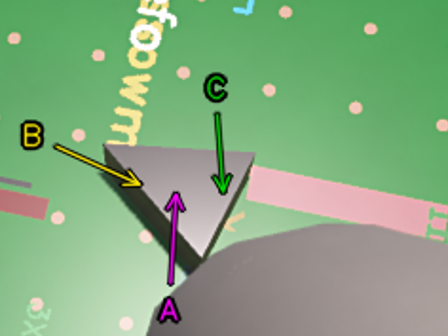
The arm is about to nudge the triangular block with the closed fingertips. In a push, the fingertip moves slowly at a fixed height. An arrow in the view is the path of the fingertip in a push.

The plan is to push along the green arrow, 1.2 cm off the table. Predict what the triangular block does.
It slides, and turns clockwise by about 35° (seen from above).
